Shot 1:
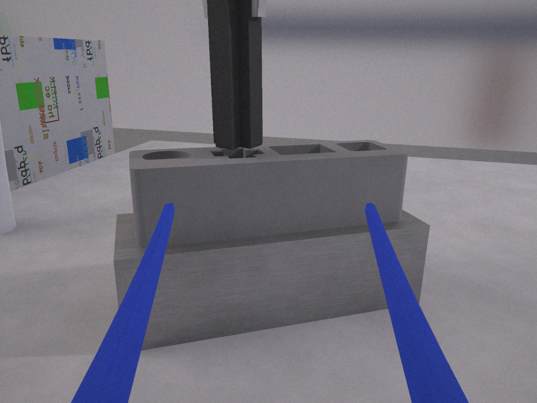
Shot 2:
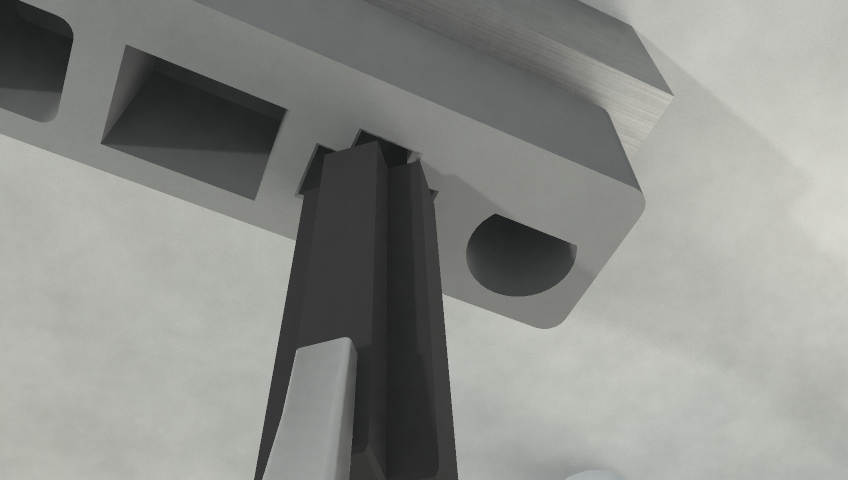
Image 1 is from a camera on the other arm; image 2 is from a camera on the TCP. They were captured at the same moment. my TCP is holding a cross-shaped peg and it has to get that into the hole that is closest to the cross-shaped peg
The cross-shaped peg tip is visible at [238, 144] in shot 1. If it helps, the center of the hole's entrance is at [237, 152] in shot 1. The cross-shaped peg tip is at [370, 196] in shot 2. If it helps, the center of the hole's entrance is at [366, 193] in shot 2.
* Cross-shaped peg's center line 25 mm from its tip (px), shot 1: [237, 109]
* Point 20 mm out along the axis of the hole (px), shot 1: [237, 125]
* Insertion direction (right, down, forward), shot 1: [-0.02, 0.95, 0.31]
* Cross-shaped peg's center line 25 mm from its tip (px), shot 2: [368, 247]
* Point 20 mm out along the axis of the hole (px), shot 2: [361, 232]
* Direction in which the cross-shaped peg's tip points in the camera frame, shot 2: [-0.03, -0.56, 0.83]
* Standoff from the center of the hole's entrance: 7 mm
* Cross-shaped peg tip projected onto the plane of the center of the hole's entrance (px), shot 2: [371, 184]
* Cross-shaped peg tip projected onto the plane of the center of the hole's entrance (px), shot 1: [238, 153]
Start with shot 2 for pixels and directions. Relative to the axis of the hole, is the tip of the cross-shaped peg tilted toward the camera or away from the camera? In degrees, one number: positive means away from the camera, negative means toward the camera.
1.1
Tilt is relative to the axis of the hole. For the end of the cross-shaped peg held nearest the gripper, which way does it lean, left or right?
right
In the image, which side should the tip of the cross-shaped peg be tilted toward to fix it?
Right
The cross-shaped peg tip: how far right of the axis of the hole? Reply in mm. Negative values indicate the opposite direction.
1
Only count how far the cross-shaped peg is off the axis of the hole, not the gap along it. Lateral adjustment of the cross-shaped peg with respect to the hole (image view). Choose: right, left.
Left
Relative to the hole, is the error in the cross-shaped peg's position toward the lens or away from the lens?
Toward the lens
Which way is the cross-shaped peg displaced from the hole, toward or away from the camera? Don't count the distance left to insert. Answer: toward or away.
toward
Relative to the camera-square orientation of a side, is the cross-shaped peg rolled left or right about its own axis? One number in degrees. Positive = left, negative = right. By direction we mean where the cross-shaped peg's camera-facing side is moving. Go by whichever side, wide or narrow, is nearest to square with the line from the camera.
20.1
